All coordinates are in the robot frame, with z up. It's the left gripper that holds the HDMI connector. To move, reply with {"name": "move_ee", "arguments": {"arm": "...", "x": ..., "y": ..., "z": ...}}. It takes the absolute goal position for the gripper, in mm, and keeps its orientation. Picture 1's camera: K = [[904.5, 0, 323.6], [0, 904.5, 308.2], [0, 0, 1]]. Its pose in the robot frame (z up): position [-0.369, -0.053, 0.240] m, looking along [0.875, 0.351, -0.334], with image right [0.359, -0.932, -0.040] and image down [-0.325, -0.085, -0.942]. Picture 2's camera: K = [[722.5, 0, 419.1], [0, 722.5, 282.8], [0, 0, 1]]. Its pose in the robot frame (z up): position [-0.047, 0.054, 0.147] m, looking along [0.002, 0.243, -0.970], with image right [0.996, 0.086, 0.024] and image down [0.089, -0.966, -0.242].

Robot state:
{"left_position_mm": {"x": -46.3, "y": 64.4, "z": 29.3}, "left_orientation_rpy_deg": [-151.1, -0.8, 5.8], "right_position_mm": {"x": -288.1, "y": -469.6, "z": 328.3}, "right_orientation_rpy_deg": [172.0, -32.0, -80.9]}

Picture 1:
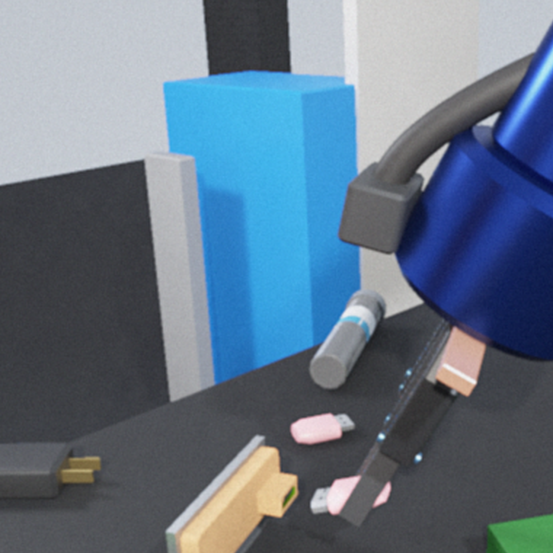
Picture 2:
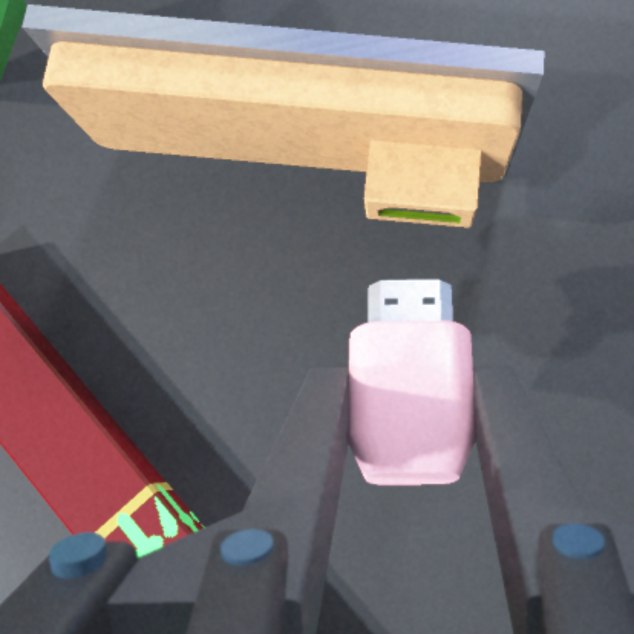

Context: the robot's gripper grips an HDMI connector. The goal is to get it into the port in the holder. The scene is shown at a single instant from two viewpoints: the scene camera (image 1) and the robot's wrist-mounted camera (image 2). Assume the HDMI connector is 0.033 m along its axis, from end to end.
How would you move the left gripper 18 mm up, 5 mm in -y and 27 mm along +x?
{"name": "move_ee", "arguments": {"arm": "left", "x": -19.3, "y": 59.4, "z": 47.3}}

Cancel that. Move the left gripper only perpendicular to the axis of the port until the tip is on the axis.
{"name": "move_ee", "arguments": {"arm": "left", "x": -45.8, "y": 64.4, "z": 28.8}}

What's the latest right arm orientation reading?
[172.0, -32.0, -80.9]
